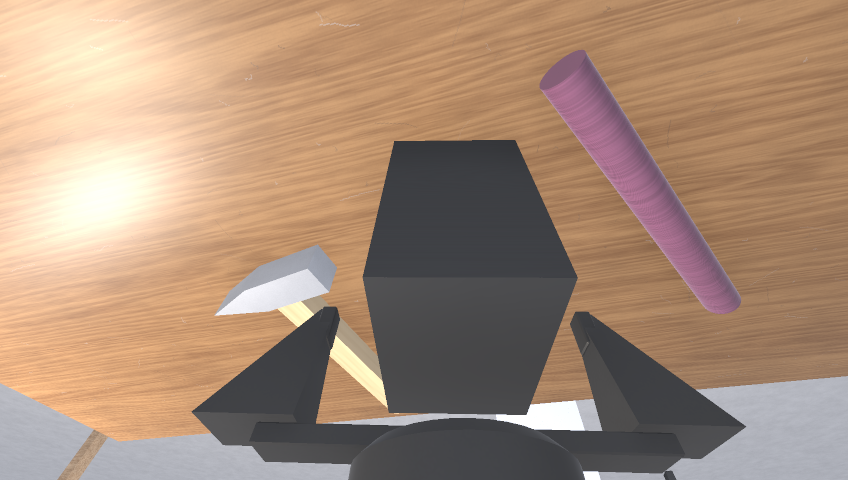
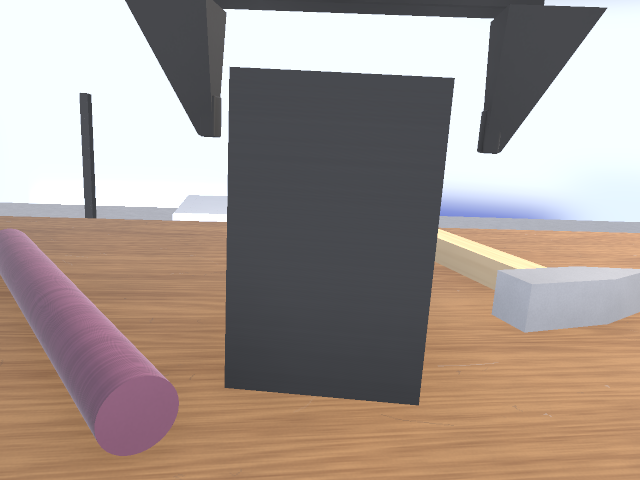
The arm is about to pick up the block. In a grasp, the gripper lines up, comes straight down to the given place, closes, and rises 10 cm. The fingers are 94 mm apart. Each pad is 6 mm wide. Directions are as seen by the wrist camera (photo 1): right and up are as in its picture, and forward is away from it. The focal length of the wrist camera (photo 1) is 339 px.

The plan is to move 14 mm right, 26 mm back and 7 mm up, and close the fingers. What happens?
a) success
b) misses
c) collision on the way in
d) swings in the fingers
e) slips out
a

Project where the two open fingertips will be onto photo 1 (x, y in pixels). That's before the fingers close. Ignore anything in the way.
[362, 309] and [649, 315]

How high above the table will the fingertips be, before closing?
92 mm

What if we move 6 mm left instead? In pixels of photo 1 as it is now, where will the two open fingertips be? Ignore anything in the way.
[324, 312] and [556, 317]

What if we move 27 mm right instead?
[404, 312] and [638, 317]
